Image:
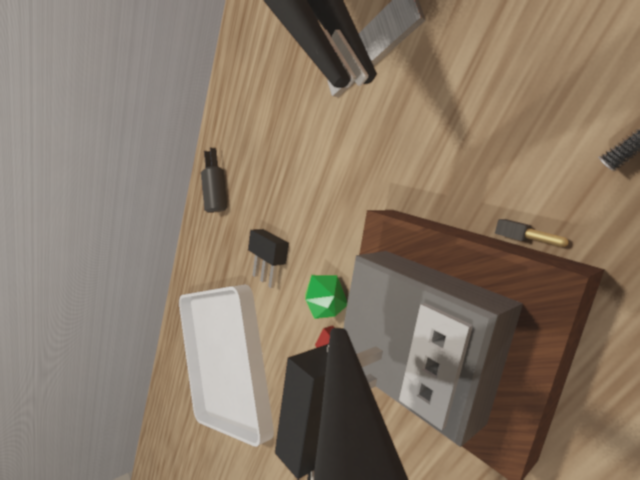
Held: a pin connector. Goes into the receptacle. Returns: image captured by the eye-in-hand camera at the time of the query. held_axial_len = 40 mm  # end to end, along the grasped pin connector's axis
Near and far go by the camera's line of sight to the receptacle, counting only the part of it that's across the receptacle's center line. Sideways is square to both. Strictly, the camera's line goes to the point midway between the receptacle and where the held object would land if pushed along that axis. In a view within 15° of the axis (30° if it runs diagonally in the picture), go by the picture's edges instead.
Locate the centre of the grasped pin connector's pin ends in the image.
(372, 380)

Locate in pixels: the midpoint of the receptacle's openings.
(431, 366)

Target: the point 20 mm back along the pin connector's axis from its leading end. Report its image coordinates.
(336, 397)

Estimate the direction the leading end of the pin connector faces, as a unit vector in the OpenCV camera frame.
[0.74, -0.07, 0.67]

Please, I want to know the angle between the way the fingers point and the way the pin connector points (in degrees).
48.7

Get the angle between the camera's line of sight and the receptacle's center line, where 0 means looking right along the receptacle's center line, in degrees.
37.9

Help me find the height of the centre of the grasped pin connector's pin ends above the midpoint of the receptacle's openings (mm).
19

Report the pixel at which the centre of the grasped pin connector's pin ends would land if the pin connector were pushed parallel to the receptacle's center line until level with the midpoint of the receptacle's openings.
(402, 365)

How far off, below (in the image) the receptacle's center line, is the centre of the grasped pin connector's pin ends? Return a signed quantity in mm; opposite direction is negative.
-5

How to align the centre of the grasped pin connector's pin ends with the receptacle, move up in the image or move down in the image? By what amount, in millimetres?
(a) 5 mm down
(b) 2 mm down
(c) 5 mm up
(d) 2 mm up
a

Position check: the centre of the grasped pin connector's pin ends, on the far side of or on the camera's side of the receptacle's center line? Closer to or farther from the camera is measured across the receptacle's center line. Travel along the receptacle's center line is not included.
far side

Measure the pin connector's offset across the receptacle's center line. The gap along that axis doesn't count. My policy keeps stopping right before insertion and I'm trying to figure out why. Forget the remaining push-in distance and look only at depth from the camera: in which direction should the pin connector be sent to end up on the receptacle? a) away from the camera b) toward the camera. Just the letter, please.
b
